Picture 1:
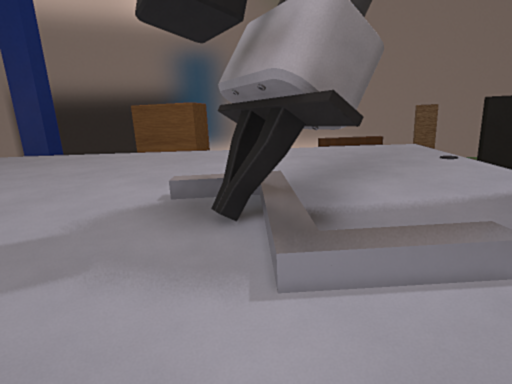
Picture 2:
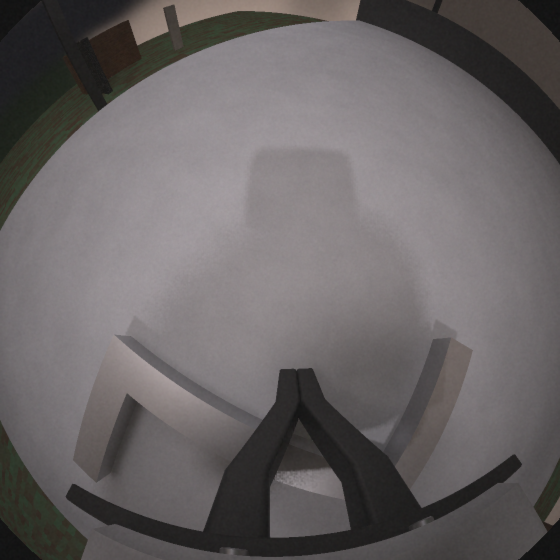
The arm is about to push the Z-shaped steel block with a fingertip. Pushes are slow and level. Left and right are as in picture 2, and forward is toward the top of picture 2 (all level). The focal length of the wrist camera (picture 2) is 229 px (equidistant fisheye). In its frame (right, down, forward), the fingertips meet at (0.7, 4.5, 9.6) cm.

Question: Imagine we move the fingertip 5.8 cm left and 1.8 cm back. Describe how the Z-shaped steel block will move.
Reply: It slides, and turns counterclockwise by about 10° (seen from above).

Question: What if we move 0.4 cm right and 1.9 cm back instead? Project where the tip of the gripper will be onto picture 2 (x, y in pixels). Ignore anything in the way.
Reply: (304, 419)
